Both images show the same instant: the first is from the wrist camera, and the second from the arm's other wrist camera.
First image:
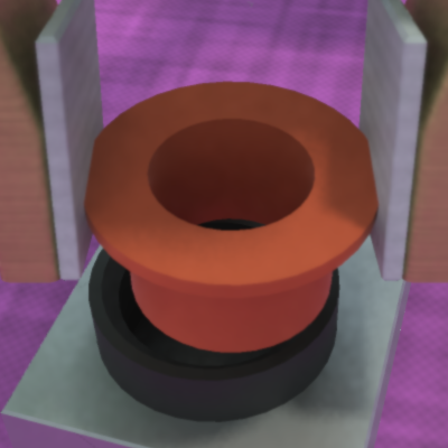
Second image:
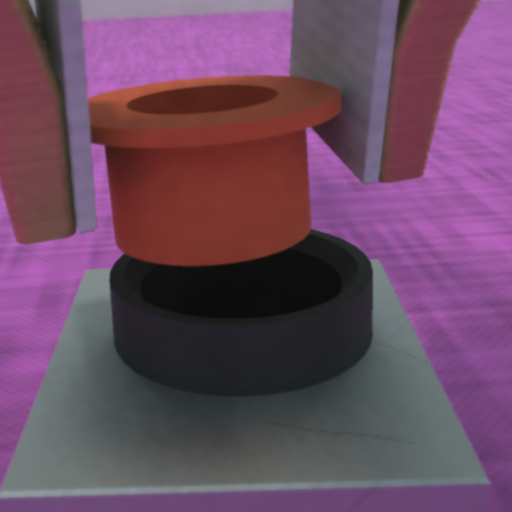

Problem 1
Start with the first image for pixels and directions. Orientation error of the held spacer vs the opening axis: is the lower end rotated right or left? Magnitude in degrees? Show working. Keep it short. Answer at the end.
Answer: Lower end at [231, 271]
10 mm back along its center line: [231, 214]
If it were straight, that would be at [228, 213]
The difference has a component of 2.6 px right
At about 8.49 px/mm, that's 2.6 / 8.49 = 0.3 mm
Its rear end leans asin(0.3 / 10) = 2° that way, so its lower end points left
Final answer: Left, 2 degrees

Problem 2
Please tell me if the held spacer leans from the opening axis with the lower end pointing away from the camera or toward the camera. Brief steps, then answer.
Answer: Lower end at [231, 271]
10 mm back along its center line: [231, 214]
If it were straight, that would be at [228, 213]
The difference has a component of 1.6 px toward the camera
At about 5.81 px/mm, that's 1.6 / 5.81 = 0.3 mm
Its rear end leans asin(0.3 / 10) = 2° that way, so its lower end points away from the camera
Final answer: Away

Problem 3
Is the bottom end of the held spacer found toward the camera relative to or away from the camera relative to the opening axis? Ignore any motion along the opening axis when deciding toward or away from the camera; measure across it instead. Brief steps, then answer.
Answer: The first image: lower end at [231, 271], opening at [213, 278]
The second image: lower end at [213, 228], opening at [239, 266]
Let g be the gap along the axis, d the offset away from the first image's camera, and s the offset to the right in the first image
s ≈ 2.3 mm
In the first image it looks 0.7 mm out along the axis: 0.68 g + 0.73 d - 0.01 s = 0.7
In the second image it looks 4.9 mm out along the axis: 0.92 g - 0.36 d - 0.14 s = 4.9
Solving: g = 4.4 mm, d = -3.1 mm
Final answer: Toward
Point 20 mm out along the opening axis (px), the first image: [206, 160]
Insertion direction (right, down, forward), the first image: [0.03, 0.73, 0.68]
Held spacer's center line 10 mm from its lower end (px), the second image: [206, 152]
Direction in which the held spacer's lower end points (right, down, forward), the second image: [0.08, 0.97, 0.22]
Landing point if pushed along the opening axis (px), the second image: [214, 261]
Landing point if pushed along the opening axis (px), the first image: [232, 294]
